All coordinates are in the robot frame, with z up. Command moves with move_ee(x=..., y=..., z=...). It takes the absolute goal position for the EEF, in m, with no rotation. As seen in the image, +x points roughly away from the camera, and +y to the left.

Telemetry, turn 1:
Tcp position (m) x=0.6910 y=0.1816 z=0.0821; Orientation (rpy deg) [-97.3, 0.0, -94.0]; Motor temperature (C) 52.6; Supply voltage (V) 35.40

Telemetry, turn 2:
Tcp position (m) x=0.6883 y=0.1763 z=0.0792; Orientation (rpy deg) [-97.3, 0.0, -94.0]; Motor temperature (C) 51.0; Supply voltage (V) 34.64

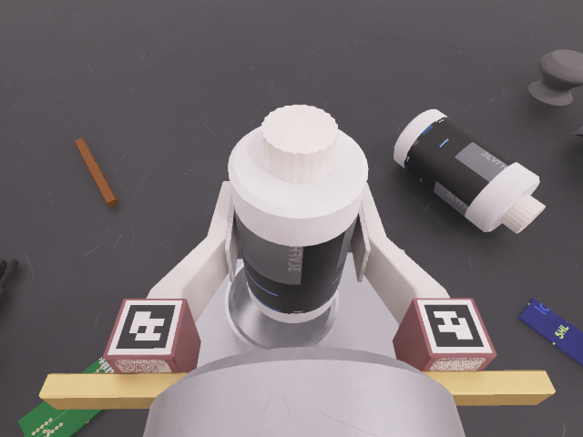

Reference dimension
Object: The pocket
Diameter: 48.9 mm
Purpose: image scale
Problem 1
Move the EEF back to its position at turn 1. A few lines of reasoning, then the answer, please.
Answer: Now at x=0.6883 y=0.1763 z=0.0792
Move by x=0.0027 y=0.0053 z=0.0029
x: 0.6883 + 0.0027 = 0.6910
y: 0.1763 + 0.0053 = 0.1816
z: 0.0792 + 0.0029 = 0.0821
=> move_ee(x=0.6910, y=0.1816, z=0.0821)
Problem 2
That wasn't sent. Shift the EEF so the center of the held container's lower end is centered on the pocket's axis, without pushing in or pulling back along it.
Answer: move_ee(x=0.6824, y=0.1820, z=0.0792)
